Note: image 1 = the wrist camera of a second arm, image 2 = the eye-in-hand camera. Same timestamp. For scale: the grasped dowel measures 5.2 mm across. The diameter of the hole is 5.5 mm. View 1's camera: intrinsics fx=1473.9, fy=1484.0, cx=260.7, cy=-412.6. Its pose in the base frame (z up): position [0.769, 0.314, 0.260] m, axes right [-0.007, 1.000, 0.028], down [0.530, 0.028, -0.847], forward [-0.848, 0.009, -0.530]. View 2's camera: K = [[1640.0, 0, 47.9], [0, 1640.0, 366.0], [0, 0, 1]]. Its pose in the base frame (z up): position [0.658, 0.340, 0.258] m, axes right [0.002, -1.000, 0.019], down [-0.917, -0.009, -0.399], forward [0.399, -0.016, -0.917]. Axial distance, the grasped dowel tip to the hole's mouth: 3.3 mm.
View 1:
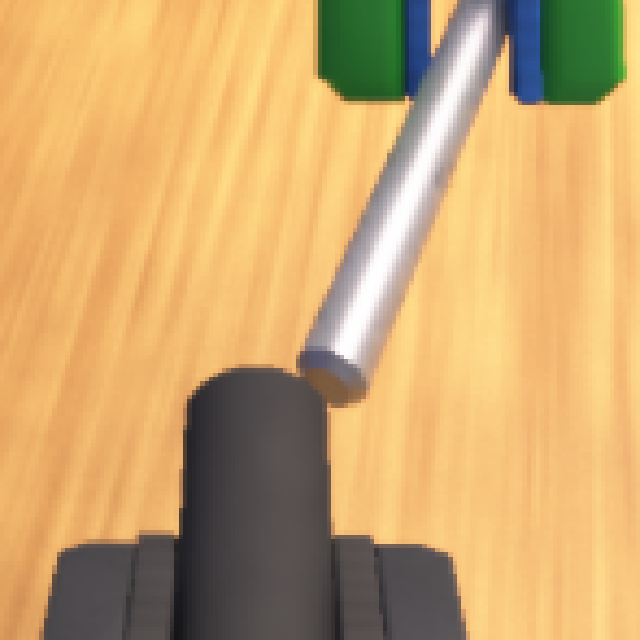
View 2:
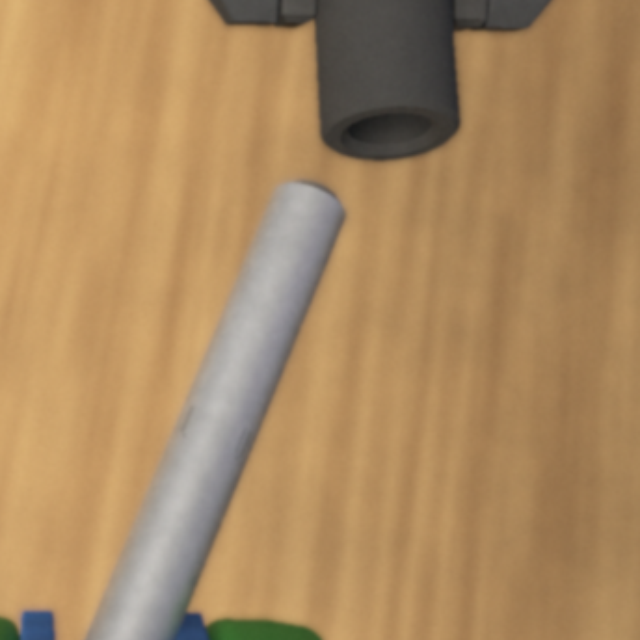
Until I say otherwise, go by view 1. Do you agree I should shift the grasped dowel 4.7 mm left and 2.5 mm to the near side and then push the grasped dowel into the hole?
No. Tilt the grasped dowel's rear end 23 degrees left, pivoting on its tip. Then make that move, and slide it straight in.
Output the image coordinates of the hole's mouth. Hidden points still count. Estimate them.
(256, 409)
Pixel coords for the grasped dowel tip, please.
(326, 387)
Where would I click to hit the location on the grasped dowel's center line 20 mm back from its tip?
(417, 172)
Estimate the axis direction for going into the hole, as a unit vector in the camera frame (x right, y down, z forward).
[0.00, 0.44, -0.90]
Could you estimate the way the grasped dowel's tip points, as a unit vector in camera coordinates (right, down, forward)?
[-0.40, 0.40, -0.83]
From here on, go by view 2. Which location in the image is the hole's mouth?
(390, 134)
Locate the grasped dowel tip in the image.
(314, 193)
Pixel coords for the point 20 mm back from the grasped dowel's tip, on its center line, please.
(205, 456)
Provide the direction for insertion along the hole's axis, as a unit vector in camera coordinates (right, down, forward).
[0.00, -0.95, 0.30]
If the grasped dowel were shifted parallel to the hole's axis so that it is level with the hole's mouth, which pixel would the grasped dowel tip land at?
(312, 148)
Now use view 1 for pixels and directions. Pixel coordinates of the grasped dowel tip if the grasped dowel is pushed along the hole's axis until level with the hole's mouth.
(328, 434)
